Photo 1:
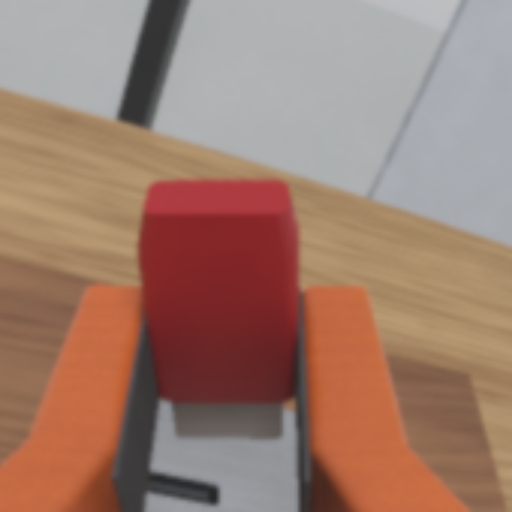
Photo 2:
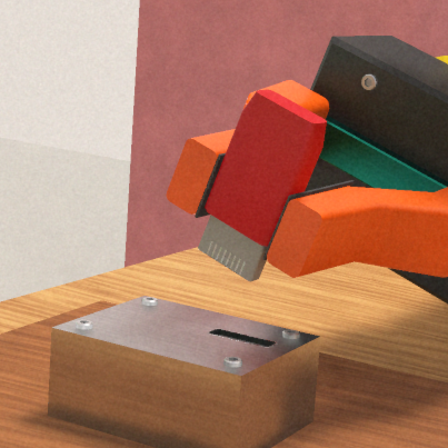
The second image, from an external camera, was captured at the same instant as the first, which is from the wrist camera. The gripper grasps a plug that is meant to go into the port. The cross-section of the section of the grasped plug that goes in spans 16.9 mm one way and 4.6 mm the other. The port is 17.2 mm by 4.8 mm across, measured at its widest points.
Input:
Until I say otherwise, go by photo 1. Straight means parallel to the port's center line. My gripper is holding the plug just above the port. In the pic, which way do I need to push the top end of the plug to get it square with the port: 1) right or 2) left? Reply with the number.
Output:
1
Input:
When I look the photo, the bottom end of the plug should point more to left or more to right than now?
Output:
left
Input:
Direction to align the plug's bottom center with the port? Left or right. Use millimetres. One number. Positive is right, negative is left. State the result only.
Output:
-4.8
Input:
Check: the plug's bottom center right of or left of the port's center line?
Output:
Right
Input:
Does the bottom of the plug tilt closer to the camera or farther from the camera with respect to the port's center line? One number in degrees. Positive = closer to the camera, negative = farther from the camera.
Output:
-6
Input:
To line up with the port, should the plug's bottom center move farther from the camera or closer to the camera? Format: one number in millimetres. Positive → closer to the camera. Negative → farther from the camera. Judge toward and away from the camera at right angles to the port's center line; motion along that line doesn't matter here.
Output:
+2.0
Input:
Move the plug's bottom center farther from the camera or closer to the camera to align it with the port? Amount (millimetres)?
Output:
Closer, 2.0 mm
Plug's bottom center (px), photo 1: (229, 428)
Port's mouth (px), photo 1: (171, 486)
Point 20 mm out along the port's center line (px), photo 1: (202, 415)
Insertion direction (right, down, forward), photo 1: [-0.33, 0.75, 0.57]
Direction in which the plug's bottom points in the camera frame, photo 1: [0.00, 0.79, 0.61]
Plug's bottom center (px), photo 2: (227, 263)
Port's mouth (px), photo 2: (242, 337)
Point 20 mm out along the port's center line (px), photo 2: (247, 258)
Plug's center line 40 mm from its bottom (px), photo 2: (287, 117)
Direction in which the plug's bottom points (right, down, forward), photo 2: [-0.37, 0.88, 0.30]
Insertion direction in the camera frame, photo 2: [-0.08, 0.98, 0.17]
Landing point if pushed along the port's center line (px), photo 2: (222, 334)
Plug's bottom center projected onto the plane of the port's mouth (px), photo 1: (200, 489)
